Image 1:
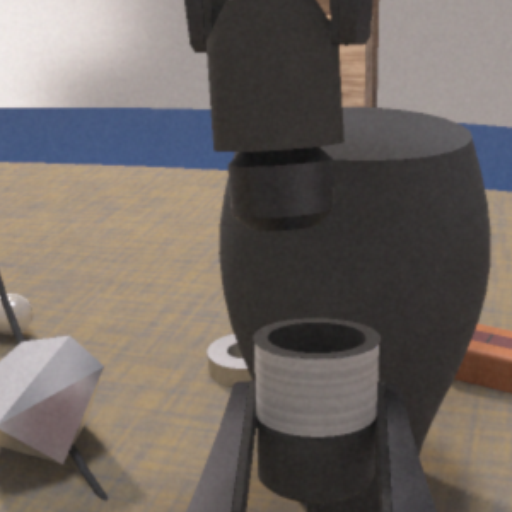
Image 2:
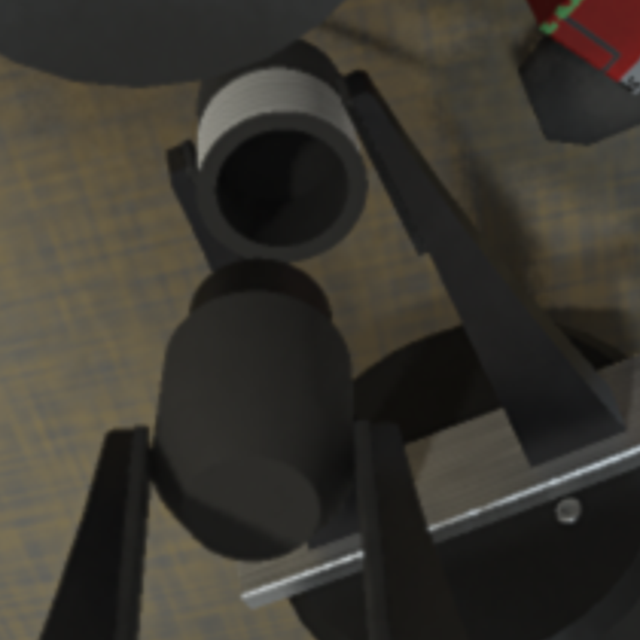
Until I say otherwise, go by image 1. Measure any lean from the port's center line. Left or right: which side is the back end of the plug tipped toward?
Left
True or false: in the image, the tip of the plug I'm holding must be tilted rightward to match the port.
False
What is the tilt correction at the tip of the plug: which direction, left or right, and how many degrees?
Left, 4°
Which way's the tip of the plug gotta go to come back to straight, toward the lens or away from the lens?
Away
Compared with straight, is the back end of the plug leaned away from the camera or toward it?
Away from the camera
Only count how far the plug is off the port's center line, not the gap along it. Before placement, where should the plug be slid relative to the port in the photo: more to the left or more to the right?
It should be slid more to the right.
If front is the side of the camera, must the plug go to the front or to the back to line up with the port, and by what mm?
To the back, 3.2 mm.
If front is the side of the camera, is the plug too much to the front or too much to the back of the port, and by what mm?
Too much to the front, 3.2 mm.
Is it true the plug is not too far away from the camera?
Yes
